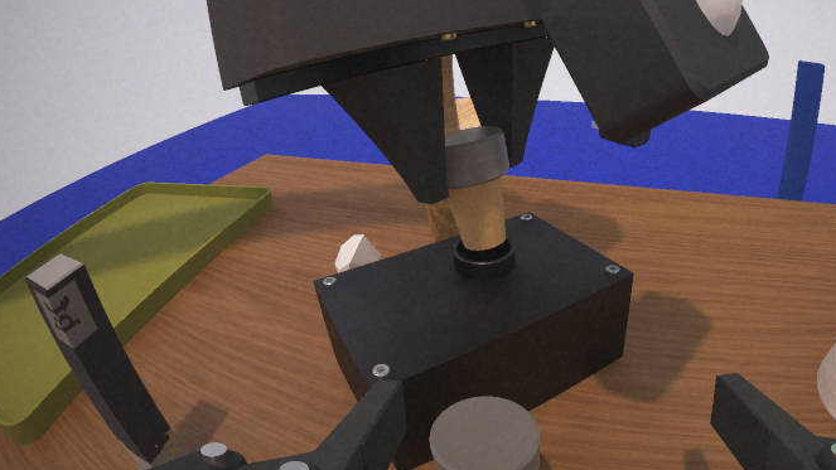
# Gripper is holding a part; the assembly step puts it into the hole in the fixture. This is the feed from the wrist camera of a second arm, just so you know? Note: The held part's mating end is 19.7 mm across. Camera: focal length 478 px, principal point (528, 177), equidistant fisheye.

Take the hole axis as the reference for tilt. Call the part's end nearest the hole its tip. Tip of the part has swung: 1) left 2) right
2
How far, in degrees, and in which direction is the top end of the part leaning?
8.4° to the left
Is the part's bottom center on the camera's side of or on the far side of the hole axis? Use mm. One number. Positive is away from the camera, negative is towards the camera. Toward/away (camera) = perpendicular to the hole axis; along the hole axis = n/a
-0.6
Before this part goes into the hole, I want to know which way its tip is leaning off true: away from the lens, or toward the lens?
Toward the lens
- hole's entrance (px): (483, 246)
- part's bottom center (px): (484, 240)
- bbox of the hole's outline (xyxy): [456, 233, 510, 261]
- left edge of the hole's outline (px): (456, 248)
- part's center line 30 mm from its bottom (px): (468, 161)
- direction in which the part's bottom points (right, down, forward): [0.16, 0.94, 0.29]
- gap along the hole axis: 2.9 mm
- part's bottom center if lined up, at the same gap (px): (483, 239)
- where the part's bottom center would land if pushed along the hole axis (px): (485, 247)
